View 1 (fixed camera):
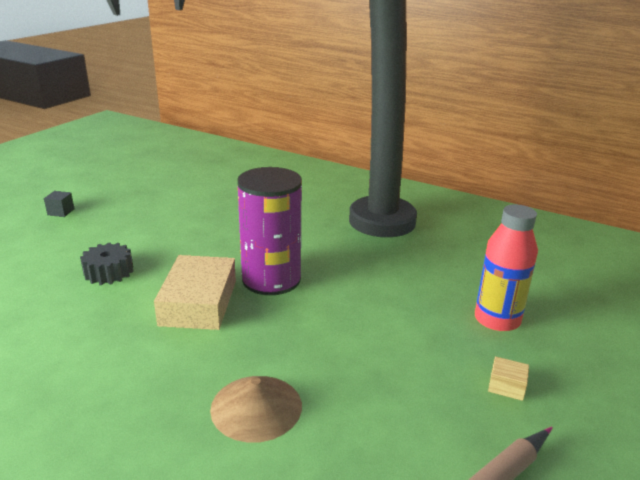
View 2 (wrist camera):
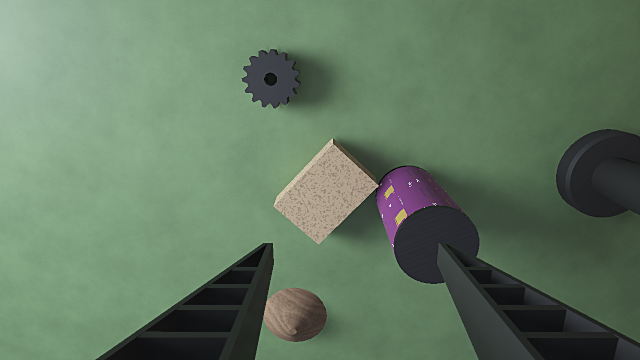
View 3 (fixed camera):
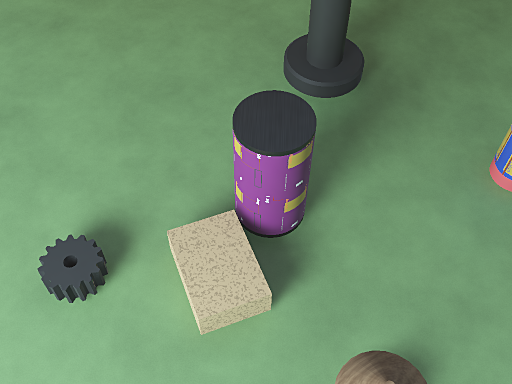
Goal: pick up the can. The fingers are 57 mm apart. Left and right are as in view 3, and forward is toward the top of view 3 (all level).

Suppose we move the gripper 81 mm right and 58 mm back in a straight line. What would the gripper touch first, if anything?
Nothing
